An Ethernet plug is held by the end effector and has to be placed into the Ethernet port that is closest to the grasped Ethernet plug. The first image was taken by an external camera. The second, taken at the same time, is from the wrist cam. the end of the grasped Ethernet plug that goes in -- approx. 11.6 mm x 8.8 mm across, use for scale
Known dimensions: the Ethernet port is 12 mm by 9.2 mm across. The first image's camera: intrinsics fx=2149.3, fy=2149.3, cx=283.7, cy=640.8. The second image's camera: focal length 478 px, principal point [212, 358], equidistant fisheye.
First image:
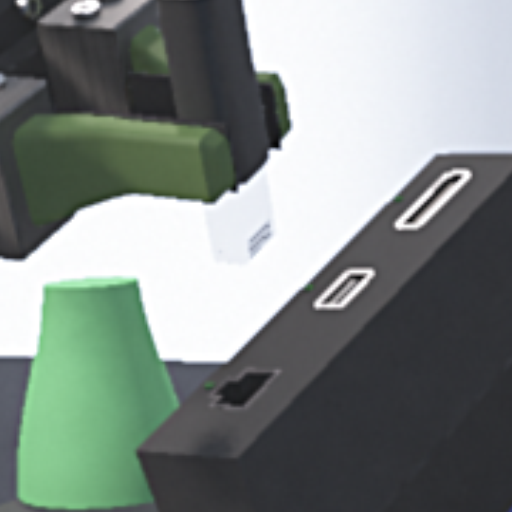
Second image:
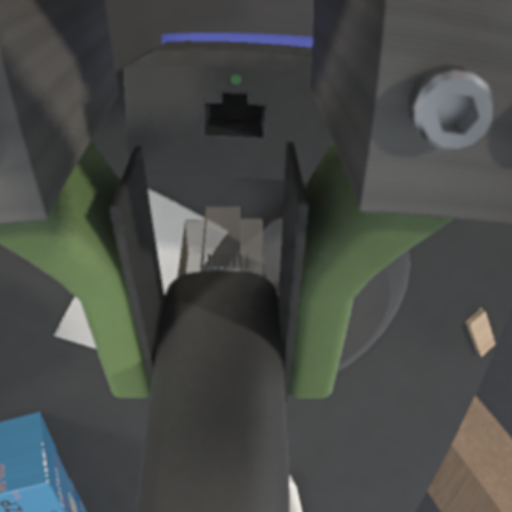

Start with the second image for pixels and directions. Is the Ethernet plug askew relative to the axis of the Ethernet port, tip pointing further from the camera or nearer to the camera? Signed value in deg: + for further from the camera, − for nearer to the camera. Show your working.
Tip at [224, 235]
30 mm back along its center line: [218, 394]
If it were straight, that would be at [210, 369]
The difference has a component of 26.9 px further from the camera
At about 6.48 px/mm, that's 26.9 / 6.48 = 4.2 mm
Its back end leans asin(4.2 / 30) = 8° that way, so its tip points nearer to the camera
Final answer: -8
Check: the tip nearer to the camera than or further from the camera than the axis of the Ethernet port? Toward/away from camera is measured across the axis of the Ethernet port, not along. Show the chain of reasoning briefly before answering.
The second image: tip at [224, 235], Ethernet port at [234, 120]
The first image: tip at [245, 248], Ethernet port at [245, 388]
Let g be the gap along the axis, d the offset away from the second image's camera, and s the offset to the right in the second image
s ≈ 0.4 mm
In the second image it looks 18.0 mm out along the axis: 0.24 g + 0.97 d - 0.01 s = 18.0
In the first image it looks 23.0 mm out along the axis: 0.89 g - 0.32 d + 0.31 s = 23.0
Solving: g = 29.7 mm, d = 11.2 mm
Final answer: further
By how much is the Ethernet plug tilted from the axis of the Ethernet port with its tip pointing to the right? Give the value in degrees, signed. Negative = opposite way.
-2
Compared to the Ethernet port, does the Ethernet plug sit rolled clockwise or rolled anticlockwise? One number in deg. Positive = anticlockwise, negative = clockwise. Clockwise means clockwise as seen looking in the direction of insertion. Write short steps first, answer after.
Across its tip, its midline runs from [187, 236] to [261, 235]
Matched to the Ethernet port, that would run from [186, 234] to [261, 237]
So it's rolled about 3° anticlockwise
Final answer: +3
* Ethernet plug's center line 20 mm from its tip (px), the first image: [226, 143]
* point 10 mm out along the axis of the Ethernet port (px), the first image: [229, 342]
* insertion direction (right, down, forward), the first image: [0.28, 0.79, 0.55]
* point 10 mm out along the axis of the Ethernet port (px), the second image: [233, 132]
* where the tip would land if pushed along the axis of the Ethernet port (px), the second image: [230, 171]
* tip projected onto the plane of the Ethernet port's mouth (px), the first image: [293, 392]
